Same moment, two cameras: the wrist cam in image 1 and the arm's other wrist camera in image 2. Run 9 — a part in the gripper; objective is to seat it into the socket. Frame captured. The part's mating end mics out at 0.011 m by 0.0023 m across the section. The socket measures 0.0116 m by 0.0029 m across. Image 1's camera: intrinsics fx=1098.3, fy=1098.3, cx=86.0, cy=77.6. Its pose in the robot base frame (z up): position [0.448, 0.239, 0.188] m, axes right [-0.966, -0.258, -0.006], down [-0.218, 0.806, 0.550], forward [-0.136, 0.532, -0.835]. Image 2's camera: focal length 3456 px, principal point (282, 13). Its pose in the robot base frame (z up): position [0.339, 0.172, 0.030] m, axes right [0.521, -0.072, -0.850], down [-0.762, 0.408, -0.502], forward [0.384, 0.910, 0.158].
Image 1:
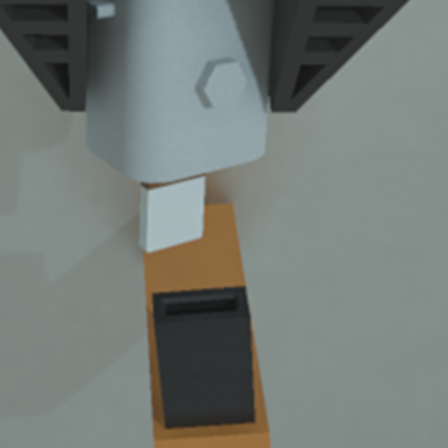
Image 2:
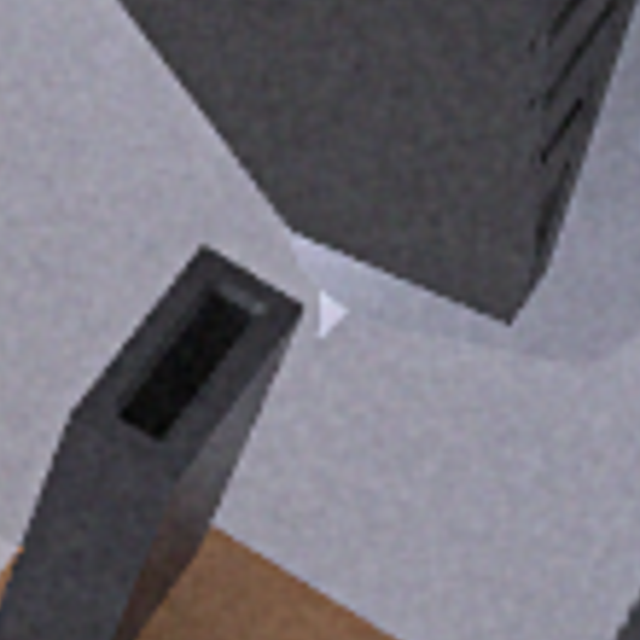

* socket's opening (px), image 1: (200, 304)
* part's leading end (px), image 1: (171, 242)
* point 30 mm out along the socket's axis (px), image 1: (189, 162)
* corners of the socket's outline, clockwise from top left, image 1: (165, 301), (234, 295), (236, 308), (165, 313)
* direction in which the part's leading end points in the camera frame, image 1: [-0.01, 0.94, 0.35]
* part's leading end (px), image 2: (338, 256)
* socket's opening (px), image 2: (190, 358)
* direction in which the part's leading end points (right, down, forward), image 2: [-0.39, 0.46, 0.80]
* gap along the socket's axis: 9.9 mm
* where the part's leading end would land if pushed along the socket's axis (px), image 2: (293, 359)
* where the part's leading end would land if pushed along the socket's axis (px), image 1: (175, 285)

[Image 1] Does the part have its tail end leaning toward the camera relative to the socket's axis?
no

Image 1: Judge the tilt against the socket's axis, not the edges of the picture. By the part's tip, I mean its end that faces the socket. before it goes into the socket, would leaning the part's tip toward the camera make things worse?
yes

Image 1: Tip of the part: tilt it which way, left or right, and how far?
6° to the right

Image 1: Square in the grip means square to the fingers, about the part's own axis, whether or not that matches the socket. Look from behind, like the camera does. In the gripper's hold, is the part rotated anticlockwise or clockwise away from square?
It's rotated anticlockwise by 30 degrees.

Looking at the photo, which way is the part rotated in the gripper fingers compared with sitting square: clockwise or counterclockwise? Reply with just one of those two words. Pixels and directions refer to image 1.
counterclockwise

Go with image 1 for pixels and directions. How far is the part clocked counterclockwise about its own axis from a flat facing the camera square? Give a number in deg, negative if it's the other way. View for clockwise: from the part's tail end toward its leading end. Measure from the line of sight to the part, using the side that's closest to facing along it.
+35

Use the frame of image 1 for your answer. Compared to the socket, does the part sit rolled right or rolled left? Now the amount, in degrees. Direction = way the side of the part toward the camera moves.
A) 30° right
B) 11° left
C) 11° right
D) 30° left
A

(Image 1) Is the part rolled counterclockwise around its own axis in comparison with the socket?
yes

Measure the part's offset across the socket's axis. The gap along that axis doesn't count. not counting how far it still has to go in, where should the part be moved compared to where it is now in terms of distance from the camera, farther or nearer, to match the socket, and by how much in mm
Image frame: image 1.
nearer, 4.8 mm

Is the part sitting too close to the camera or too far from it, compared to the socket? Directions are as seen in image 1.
Too far

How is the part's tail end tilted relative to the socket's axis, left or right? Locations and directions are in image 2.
right

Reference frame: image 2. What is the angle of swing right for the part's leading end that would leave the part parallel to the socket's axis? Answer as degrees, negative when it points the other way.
+11

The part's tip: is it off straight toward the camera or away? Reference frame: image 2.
Away, by 9°.
